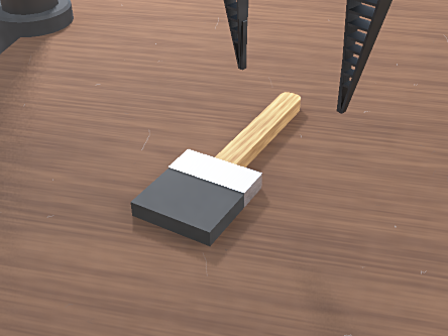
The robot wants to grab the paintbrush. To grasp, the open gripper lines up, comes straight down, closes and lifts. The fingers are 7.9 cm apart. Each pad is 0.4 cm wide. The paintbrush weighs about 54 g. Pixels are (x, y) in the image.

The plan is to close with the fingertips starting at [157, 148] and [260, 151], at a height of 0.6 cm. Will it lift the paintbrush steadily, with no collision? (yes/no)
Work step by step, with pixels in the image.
Way in: clear.
The fingers overlap it by 0.6 cm from their tips.
Width at the pads: 1.8 cm
Once gripped, the pads press on it about 10° from head-on.
Weight: about 54 g
Center of mass: [223, 169], 2.8 cm horizontally from the middle of where it's gripped
The pads can hold that.
Answer: yes
